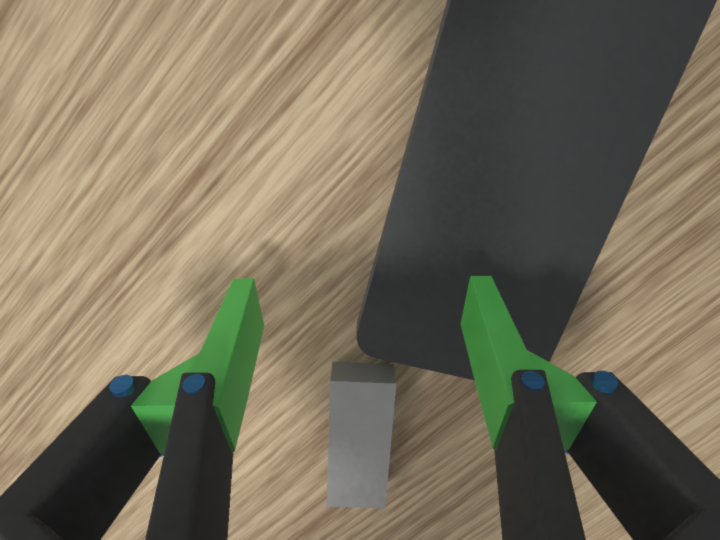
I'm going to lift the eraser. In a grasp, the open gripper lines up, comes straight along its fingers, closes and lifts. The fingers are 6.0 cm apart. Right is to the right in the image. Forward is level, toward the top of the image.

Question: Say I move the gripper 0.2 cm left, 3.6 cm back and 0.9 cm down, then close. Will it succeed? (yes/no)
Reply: yes

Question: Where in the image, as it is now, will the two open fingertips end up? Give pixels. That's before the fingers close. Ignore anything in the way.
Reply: [269, 391] and [445, 389]

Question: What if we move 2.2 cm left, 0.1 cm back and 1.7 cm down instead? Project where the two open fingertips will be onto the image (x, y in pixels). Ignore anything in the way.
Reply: [205, 285] and [387, 283]

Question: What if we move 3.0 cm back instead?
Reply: [267, 391] and [457, 389]
